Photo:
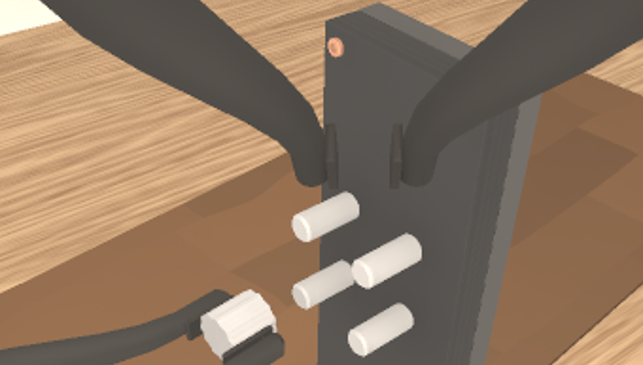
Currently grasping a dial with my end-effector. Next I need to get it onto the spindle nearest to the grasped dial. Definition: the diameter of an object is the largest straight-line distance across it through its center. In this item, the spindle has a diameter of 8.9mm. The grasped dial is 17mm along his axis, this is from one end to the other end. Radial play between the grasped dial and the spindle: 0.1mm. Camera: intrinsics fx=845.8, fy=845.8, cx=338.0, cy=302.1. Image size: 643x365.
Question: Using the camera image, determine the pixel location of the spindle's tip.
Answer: x=299, y=297
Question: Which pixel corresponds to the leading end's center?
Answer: x=259, y=313
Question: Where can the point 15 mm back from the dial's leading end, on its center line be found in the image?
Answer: x=222, y=336
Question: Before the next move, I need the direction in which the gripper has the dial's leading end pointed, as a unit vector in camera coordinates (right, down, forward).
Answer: [0.73, -0.46, 0.51]
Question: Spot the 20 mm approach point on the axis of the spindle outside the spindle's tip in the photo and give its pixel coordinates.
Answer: x=248, y=325
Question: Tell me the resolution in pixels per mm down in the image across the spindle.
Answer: 3.2
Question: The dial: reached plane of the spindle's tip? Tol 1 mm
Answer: No
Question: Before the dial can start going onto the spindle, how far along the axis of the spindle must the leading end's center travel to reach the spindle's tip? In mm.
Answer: 11.4 mm
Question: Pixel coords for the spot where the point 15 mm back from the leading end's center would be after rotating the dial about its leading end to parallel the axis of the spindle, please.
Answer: x=220, y=333
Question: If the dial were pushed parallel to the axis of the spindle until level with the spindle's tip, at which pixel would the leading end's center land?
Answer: x=288, y=298
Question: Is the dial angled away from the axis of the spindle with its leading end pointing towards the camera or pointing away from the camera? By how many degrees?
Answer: 0°
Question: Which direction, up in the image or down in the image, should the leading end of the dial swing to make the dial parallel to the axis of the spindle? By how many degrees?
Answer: Down, 3°
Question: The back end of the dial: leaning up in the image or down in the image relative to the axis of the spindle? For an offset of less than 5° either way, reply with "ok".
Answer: ok
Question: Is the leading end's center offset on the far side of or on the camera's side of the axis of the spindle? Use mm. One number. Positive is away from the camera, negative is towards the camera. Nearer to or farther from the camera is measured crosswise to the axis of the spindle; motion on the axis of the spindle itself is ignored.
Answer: 6.9
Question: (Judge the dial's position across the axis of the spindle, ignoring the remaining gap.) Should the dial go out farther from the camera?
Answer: No
